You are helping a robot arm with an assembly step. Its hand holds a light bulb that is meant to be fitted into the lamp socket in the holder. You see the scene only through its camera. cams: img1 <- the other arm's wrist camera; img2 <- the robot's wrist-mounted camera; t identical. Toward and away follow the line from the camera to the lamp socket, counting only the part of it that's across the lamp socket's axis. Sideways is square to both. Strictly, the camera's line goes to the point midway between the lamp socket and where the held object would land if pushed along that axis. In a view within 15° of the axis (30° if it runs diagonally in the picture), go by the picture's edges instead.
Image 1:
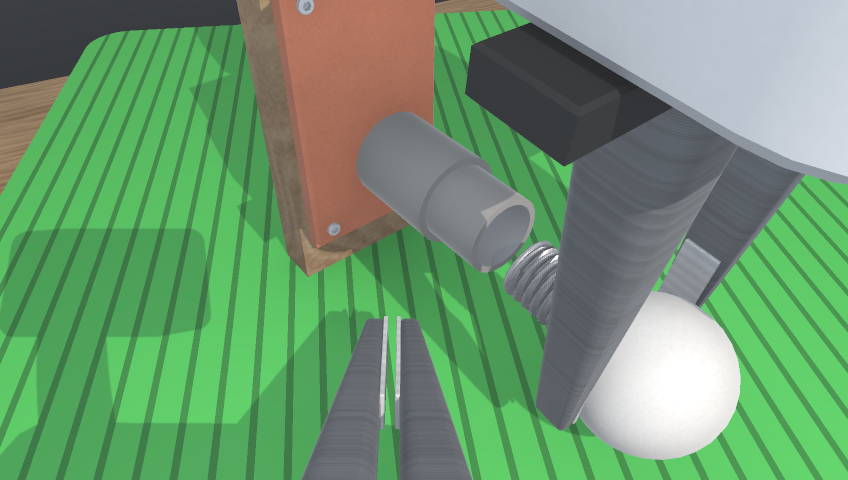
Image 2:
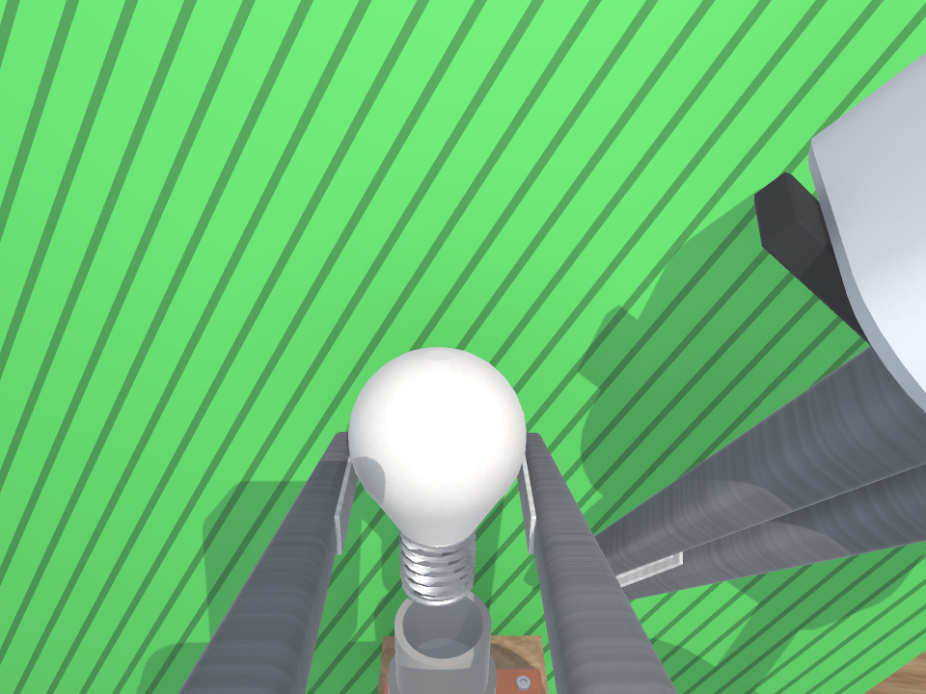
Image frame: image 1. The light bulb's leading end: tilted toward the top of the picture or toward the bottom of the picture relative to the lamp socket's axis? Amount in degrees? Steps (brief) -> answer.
Leading end at [526, 265]
50 mm back along its center line: [693, 412]
If it were straight, that would be at [701, 400]
The difference has a component of 14.5 px toward the bottom of the picture
At about 4.82 px/mm, that's 14.5 / 4.82 = 3.0 mm
Its rear end leans asin(3.0 / 50) = 3° that way, so its leading end points toward the top of the picture
So: 3° up
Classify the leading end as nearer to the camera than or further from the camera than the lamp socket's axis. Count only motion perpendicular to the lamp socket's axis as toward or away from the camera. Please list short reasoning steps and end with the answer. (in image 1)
Image 1: leading end at [526, 265], lamp socket at [504, 236]
Image 2: leading end at [437, 581], lamp socket at [443, 623]
Let g be the gap along the axis, d the offset away from image 1's camera, and s the offset downward in image 1
s ≈ 2.4 mm
In image 1 it looks 8.8 mm out along the axis: 0.87 g + 0.5 d = 8.8
In image 2 it looks -1.4 mm across the axis (right is positive): -0.64 d + 0.77 s = -1.4
Solving: g = 7.2 mm, d = 5.1 mm
So: further
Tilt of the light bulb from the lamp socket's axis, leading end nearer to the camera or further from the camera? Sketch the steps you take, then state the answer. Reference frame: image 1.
Leading end at [526, 265]
50 mm back along its center line: [693, 412]
If it were straight, that would be at [701, 400]
The difference has a component of 3.3 px further from the camera
At about 0.81 px/mm, that's 3.3 / 0.81 = 4.1 mm
Its rear end leans asin(4.1 / 50) = 5° that way, so its leading end points nearer to the camera
So: nearer
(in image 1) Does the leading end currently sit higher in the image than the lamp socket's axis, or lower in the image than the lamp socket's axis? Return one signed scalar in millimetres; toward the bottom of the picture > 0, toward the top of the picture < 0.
2.4
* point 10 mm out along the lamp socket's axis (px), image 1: [532, 258]
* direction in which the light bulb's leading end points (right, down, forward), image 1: [-0.62, -0.60, 0.50]
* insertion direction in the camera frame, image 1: [-0.62, -0.53, 0.58]
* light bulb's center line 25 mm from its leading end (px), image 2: [437, 489]
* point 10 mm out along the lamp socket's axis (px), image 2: [443, 592]
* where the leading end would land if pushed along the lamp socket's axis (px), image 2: [437, 603]
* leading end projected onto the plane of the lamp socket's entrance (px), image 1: [506, 250]
